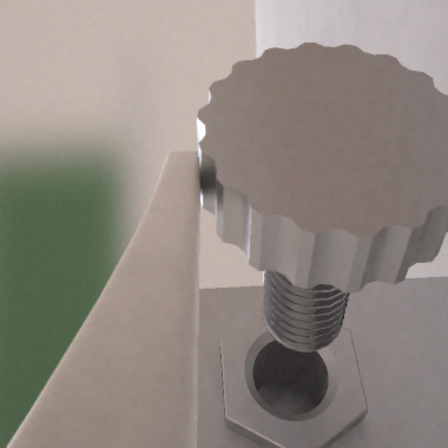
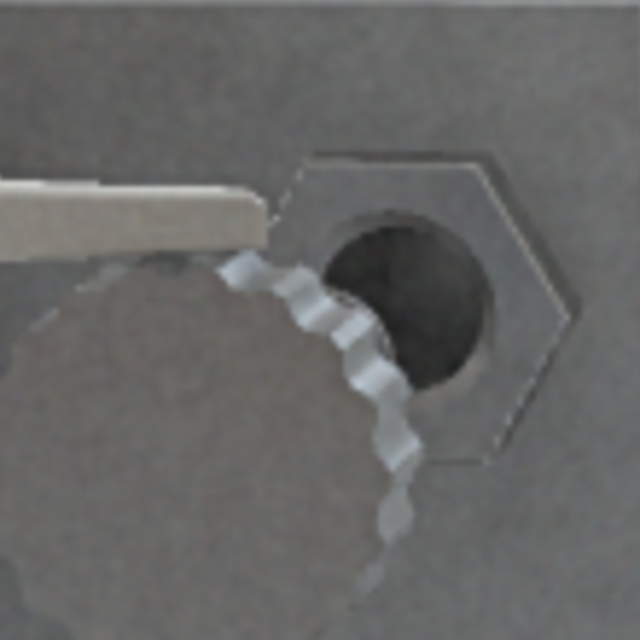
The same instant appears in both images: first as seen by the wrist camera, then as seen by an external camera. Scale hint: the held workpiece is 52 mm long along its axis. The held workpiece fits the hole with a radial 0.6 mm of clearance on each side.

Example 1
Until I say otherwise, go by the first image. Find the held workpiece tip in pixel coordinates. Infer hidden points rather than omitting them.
(301, 315)
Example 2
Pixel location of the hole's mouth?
(291, 371)
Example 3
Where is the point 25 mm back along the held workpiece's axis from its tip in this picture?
(314, 238)
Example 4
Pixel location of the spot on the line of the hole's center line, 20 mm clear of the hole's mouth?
(299, 331)
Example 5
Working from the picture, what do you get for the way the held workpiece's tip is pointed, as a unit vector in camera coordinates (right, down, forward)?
[0.02, 0.75, 0.66]
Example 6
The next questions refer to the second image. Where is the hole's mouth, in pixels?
(393, 313)
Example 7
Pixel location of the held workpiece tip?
(317, 363)
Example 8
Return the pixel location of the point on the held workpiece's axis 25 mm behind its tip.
(254, 415)
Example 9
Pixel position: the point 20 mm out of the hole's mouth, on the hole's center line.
(337, 351)
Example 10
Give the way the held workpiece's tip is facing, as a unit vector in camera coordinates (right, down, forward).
[0.38, -0.16, 0.91]
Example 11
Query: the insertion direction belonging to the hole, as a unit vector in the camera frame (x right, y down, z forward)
[0.43, -0.16, 0.89]
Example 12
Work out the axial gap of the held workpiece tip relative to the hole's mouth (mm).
27.0
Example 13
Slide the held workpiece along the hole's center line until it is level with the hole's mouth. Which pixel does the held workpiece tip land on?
(393, 312)
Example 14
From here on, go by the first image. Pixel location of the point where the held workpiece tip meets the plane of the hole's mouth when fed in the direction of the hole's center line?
(290, 371)
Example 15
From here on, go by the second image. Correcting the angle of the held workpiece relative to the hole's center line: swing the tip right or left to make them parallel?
right
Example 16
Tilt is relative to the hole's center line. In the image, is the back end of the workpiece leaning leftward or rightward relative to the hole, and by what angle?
Rightward, 3°
